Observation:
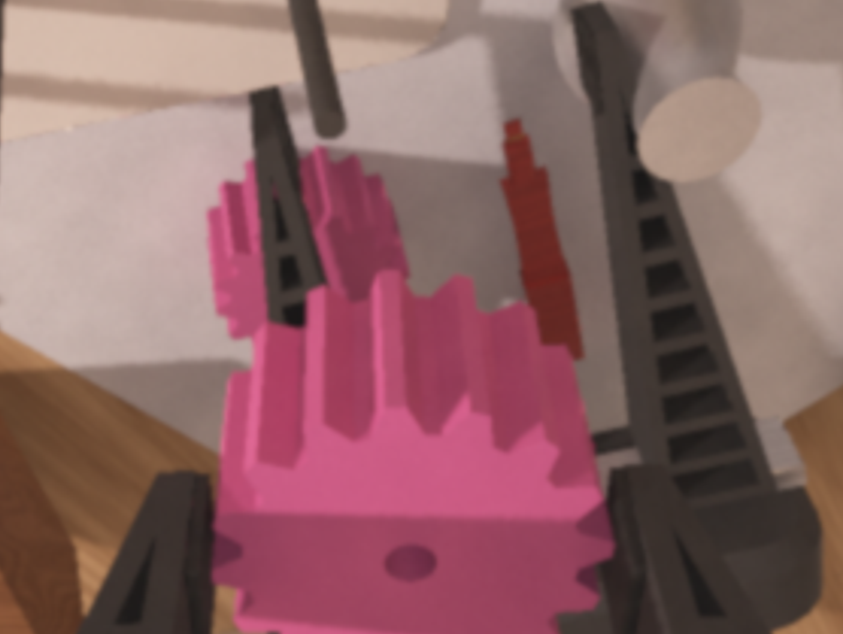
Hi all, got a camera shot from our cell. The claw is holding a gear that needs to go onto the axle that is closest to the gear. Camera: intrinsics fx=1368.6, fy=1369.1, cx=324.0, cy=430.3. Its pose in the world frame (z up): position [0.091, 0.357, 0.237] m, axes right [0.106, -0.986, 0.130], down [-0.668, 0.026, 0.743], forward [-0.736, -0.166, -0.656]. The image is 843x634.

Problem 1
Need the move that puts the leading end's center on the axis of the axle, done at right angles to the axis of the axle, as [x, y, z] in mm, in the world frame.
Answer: [-6.0, -1.0, 0.0]
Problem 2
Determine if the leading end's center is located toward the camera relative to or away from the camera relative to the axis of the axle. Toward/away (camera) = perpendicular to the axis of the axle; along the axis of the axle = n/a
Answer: toward
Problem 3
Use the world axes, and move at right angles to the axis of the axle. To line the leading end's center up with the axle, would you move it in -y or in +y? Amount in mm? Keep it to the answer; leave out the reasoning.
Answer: -y, 1.0 mm
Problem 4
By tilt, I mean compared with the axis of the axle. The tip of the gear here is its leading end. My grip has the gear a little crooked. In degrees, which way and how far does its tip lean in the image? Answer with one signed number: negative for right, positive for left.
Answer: -6°
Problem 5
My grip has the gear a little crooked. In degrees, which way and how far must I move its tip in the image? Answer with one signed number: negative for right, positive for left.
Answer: 6°
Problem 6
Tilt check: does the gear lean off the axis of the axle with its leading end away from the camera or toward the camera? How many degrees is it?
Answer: away, 10°
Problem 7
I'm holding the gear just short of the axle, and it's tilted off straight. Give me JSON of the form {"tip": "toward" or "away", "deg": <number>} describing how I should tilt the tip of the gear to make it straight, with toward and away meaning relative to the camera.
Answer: {"tip": "toward", "deg": 10}
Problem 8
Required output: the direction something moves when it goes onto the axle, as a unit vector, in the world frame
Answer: [0.00, 0.00, -1.00]
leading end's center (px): x=402, y=419
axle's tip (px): x=330, y=126
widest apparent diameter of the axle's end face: 34 px
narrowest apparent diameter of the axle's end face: 28 px
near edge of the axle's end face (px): x=327, y=112
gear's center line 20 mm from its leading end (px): x=409, y=537
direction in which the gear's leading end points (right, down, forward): [0.01, -0.64, 0.77]
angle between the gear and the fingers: 0°
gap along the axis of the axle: 66.6 mm
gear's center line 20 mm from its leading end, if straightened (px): x=433, y=555
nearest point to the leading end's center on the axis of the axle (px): x=403, y=452
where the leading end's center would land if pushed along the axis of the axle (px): x=328, y=92
